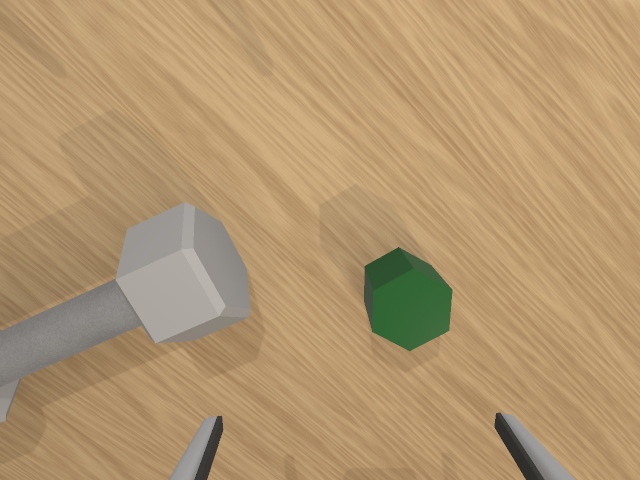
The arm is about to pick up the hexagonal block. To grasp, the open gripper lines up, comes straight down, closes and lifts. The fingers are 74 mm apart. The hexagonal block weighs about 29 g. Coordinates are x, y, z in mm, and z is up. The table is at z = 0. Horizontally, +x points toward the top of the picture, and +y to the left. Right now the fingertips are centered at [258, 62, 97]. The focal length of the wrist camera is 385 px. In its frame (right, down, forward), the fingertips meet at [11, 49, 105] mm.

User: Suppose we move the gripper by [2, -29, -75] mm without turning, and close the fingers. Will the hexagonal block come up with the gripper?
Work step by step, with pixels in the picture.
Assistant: Open fingertips: [325, 302] and [487, 300]
Their height above the table: 23 mm
Way in: clear.
The fingers overlap it by 10 mm from their tips.
Width at the pads: 33 mm
Once gripped, the pads press on it head-on.
Weight: about 29 g
Center of mass: [403, 296], 0 mm horizontally from the middle of where it's gripped
The pads can hold that.
Answer: Yes.

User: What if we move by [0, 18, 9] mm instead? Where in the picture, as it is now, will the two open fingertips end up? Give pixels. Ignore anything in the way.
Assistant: [140, 449] and [437, 445]
